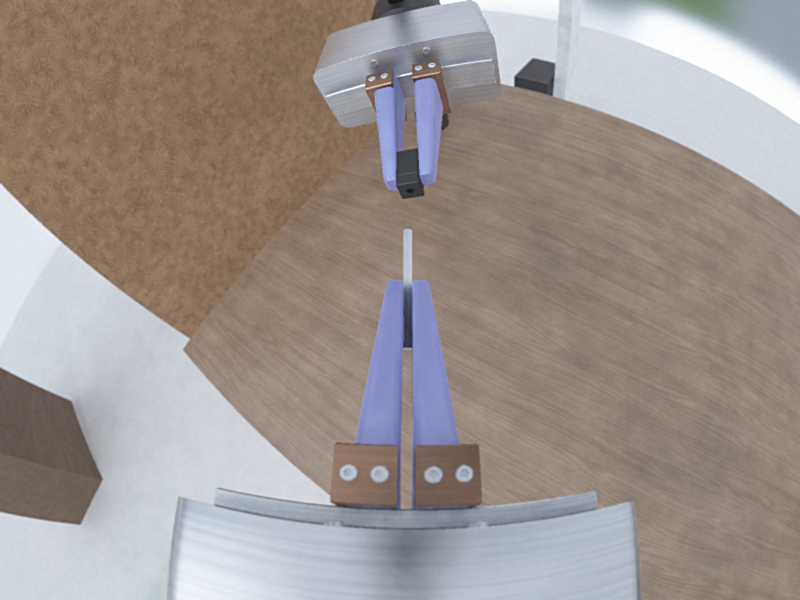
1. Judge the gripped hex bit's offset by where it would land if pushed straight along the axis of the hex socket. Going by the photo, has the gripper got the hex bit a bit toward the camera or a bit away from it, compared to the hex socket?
A bit toward the camera, 5.0 mm.

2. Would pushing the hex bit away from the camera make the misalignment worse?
No

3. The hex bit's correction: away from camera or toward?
Away from the camera.

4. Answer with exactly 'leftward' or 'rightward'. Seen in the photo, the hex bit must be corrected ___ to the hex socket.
rightward

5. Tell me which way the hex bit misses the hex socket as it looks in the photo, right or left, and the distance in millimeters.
Left, 1.3 millimeters
